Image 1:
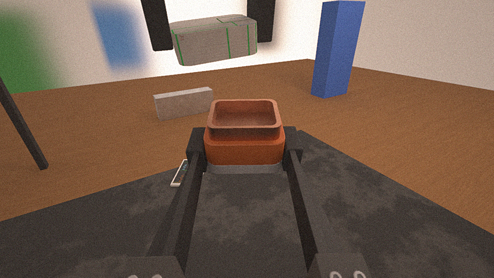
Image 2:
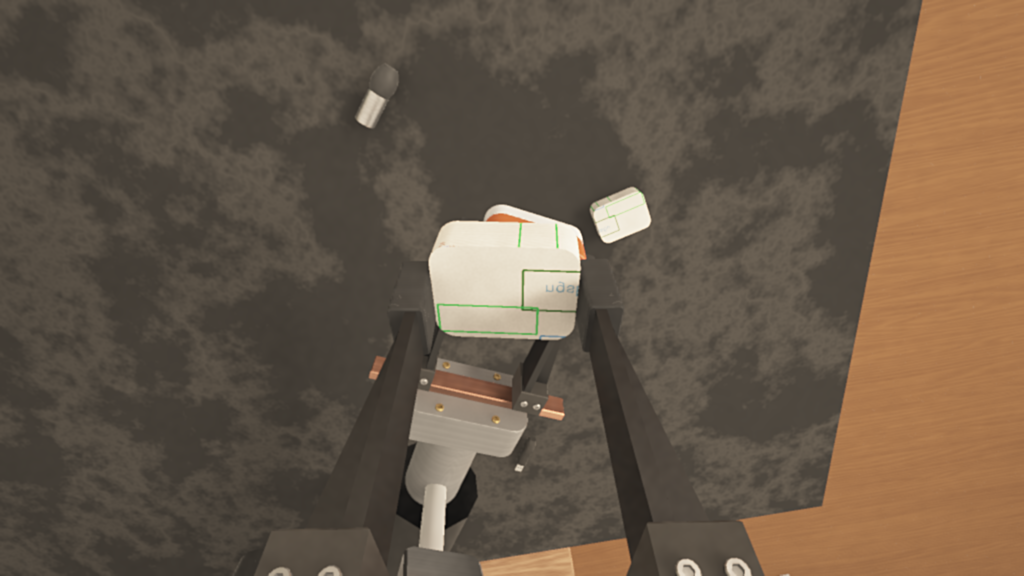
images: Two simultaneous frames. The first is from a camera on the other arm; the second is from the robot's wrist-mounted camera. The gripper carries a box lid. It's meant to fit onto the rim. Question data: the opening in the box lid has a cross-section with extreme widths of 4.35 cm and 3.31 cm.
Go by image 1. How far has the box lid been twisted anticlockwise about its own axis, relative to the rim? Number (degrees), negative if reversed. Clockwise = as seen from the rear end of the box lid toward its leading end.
18.9
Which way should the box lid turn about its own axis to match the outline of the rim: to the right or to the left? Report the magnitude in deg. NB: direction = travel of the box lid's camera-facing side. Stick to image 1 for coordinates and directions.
18.9 degrees left
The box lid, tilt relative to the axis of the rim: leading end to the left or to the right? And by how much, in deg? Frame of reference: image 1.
3.2 degrees right
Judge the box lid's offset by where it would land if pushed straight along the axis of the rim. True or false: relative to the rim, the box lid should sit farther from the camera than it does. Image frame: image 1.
False
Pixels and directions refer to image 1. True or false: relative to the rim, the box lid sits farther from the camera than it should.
True
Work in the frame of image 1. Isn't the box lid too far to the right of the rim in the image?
No
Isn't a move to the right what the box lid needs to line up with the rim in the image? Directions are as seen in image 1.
Yes
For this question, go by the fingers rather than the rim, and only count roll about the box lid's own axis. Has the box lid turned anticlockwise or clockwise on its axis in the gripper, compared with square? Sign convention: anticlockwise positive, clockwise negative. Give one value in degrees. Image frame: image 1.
-0.1
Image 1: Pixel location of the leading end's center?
(215, 51)
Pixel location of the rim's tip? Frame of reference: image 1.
(244, 112)
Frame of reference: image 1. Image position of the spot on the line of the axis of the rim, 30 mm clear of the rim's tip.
(243, 63)
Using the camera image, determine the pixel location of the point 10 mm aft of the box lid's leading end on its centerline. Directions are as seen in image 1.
(212, 34)
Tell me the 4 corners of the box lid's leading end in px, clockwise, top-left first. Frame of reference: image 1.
(174, 49), (241, 39), (261, 53), (180, 68)
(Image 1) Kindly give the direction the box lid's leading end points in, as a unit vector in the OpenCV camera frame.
[0.06, 0.77, 0.63]
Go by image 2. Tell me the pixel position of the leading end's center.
(507, 268)
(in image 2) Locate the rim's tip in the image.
(527, 289)
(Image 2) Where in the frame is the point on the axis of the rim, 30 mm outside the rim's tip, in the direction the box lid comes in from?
(529, 336)
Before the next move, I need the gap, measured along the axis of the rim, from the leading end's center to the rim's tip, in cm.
2.8
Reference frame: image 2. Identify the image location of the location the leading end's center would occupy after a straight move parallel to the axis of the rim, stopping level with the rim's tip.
(508, 229)
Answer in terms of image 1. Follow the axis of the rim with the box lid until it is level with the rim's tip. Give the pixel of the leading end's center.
(218, 92)
